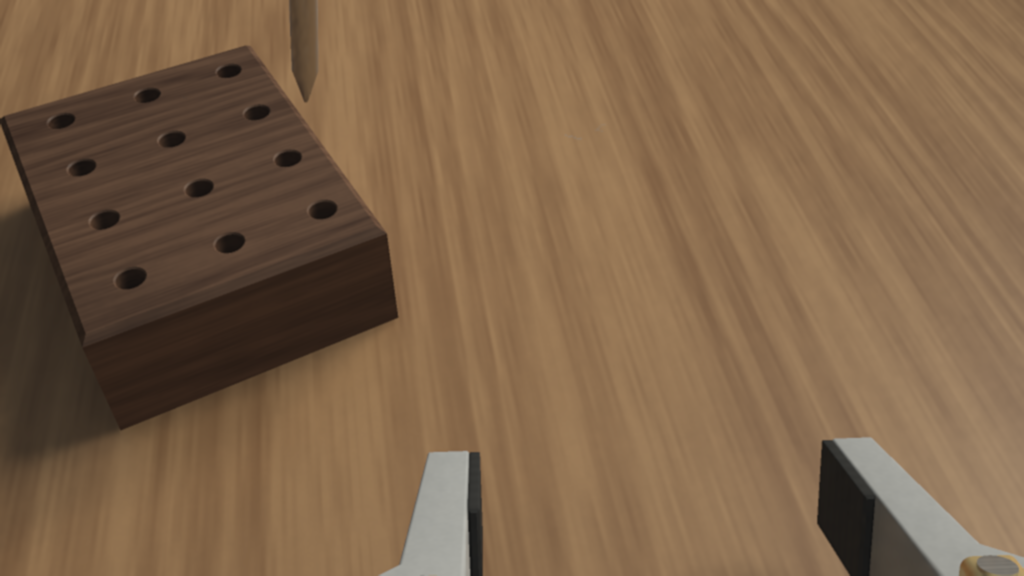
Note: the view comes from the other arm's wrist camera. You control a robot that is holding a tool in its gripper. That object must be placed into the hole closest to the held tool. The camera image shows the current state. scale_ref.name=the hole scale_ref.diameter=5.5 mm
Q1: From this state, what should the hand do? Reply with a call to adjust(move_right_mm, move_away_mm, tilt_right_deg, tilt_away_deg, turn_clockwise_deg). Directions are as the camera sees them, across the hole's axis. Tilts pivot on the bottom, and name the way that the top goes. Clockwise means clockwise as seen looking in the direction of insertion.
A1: adjust(-0.8, 1.2, -7, 5, 0)
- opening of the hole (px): (322, 209)
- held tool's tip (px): (306, 101)
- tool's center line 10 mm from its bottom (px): (304, 55)
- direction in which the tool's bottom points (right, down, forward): [-0.12, 0.67, 0.73]
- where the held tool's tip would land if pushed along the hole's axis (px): (326, 212)
